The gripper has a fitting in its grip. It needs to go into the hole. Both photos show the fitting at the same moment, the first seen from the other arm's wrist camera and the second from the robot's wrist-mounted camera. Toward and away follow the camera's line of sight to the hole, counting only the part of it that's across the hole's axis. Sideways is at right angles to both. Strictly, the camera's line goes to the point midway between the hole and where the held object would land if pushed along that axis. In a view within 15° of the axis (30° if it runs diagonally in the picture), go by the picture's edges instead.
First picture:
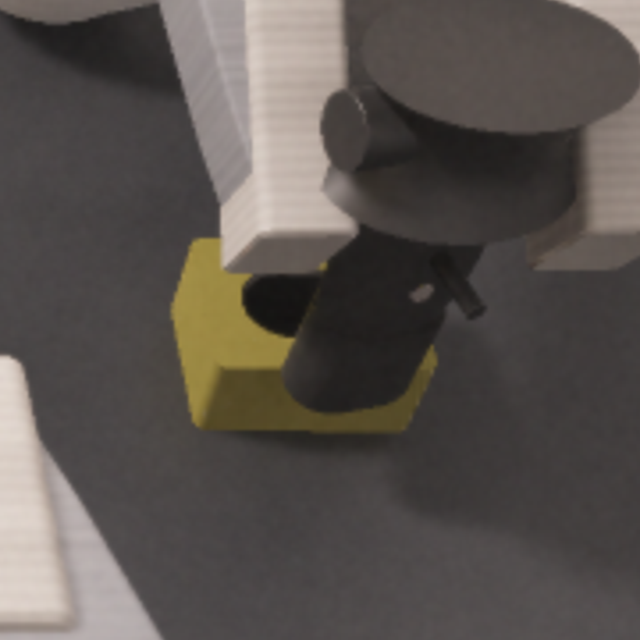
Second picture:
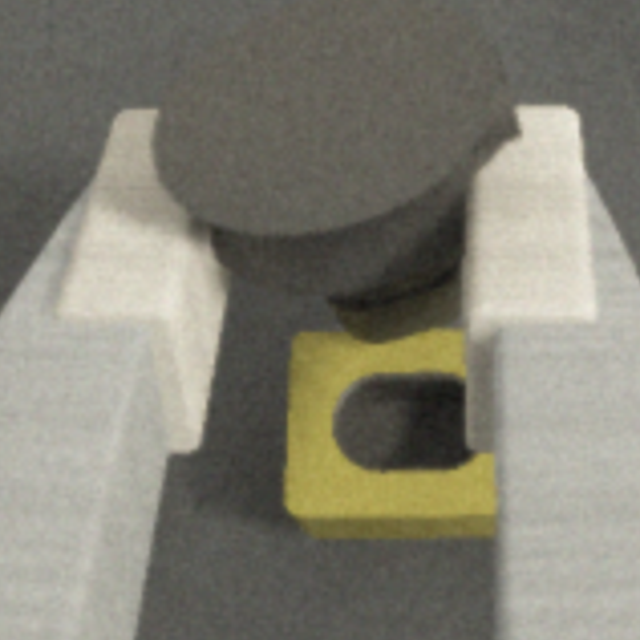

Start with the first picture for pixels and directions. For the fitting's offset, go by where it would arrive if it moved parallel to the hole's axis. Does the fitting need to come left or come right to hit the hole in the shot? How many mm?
Left, 6.5 mm
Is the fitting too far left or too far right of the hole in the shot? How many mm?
Right, 6.5 mm
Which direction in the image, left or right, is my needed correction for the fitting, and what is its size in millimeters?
Left, 6.5 mm
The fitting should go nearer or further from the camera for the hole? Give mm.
Further, 11.6 mm.
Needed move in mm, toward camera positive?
-11.6 mm
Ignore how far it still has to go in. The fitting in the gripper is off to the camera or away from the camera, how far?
To the camera, 11.6 mm.
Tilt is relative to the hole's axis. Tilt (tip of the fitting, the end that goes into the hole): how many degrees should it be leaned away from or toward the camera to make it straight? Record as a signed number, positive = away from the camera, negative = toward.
3.1°
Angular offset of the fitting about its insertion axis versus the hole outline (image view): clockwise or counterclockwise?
counterclockwise
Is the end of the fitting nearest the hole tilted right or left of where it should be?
left
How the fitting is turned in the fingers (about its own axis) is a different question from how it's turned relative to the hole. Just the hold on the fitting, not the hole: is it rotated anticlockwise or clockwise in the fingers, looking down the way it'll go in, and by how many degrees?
Anticlockwise, 15.8°
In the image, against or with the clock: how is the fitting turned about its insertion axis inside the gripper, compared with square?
against the clock
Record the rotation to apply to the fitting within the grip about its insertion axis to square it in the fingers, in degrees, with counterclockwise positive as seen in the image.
-15.8°
